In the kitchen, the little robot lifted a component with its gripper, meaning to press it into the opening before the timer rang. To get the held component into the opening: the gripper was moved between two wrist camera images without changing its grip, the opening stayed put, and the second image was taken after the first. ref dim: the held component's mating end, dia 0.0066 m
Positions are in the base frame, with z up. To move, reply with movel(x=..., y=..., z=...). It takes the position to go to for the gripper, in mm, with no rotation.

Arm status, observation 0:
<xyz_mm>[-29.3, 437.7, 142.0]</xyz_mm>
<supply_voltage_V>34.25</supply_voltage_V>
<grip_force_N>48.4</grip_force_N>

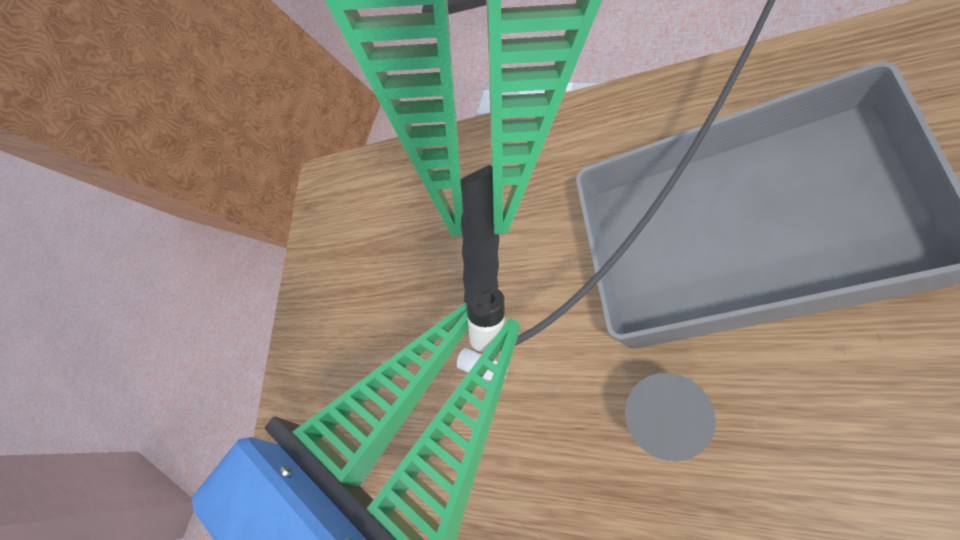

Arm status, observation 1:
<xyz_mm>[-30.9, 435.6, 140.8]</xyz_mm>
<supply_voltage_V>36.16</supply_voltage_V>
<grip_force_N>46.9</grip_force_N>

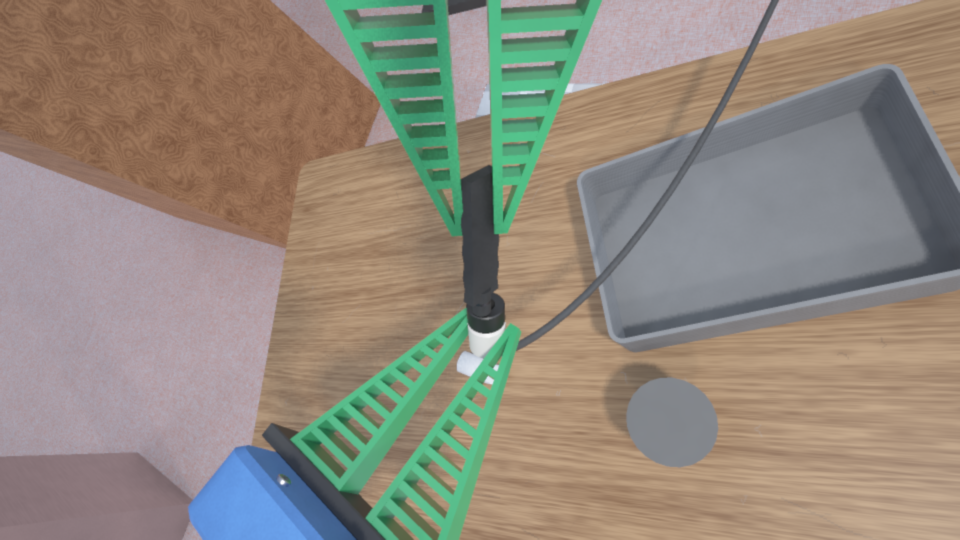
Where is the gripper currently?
[-30.9, 435.6, 140.8]
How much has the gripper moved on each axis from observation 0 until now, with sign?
[-1.6, -2.1, -1.2]
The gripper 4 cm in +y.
movel(x=-30.9, y=475.6, z=140.8)
